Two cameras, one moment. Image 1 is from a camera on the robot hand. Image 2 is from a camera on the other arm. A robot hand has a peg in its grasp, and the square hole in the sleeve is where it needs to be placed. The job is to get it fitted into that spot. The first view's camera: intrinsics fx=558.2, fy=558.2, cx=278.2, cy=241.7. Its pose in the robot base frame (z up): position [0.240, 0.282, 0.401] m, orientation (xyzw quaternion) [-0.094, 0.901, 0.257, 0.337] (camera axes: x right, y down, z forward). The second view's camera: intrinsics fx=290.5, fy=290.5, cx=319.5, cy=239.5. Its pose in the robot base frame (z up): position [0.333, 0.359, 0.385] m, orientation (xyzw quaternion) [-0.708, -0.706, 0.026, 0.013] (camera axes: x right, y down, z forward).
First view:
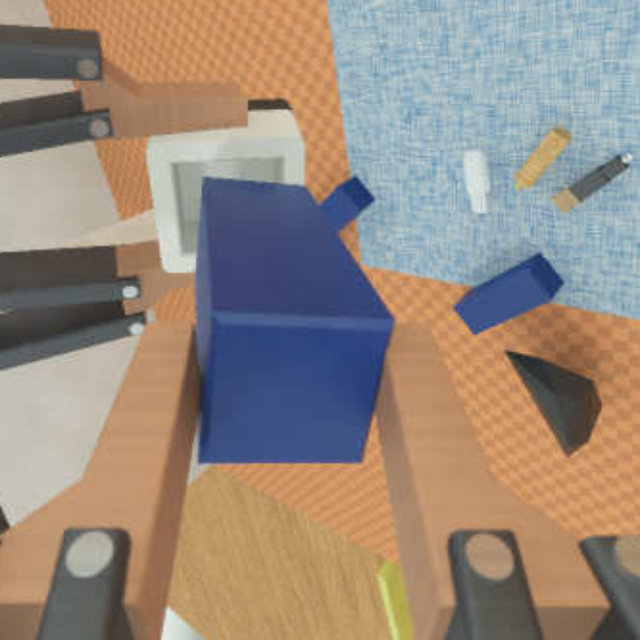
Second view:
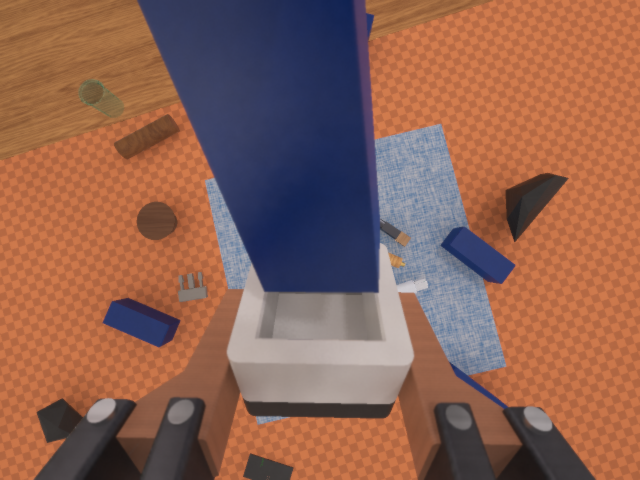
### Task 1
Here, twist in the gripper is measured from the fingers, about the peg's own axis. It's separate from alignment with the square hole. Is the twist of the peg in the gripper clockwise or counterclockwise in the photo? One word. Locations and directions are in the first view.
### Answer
clockwise
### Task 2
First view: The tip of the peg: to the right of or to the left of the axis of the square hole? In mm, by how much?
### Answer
right, 4.7 mm
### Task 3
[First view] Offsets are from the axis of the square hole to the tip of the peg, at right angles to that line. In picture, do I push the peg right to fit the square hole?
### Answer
No
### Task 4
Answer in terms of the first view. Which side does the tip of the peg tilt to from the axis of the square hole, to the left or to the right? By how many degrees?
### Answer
left, 2°
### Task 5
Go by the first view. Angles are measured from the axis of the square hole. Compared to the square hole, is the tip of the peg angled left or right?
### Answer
Left.
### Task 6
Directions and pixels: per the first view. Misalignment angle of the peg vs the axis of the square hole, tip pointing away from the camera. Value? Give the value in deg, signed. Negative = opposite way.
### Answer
11
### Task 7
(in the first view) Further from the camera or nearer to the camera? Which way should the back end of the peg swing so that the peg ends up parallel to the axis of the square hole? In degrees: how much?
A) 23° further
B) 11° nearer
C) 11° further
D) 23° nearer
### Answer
C
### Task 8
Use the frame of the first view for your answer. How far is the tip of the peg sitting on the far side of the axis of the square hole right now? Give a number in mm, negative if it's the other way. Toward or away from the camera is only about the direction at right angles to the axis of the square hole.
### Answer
2.0
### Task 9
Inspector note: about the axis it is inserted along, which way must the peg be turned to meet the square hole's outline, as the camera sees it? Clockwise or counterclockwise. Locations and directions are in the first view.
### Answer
counterclockwise
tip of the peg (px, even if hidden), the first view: (249, 228)
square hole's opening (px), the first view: (230, 209)
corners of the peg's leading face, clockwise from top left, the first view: (207, 180), (299, 188), (287, 271), (199, 266)
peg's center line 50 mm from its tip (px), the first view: (273, 318)
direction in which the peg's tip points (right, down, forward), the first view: [-0.14, -0.37, 0.92]
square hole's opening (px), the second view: (321, 290)
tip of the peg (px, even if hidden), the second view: (328, 256)
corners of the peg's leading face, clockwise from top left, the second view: (295, 231), (376, 227), (374, 292), (271, 291)
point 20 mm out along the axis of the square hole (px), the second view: (322, 232)
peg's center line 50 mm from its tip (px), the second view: (279, 34)
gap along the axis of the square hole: 8.1 mm
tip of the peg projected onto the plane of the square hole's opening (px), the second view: (327, 277)
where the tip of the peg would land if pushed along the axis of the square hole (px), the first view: (247, 213)
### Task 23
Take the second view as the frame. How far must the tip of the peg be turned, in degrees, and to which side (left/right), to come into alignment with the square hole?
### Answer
11 degrees, left
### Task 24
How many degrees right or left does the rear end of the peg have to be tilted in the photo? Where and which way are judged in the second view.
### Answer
11° right.
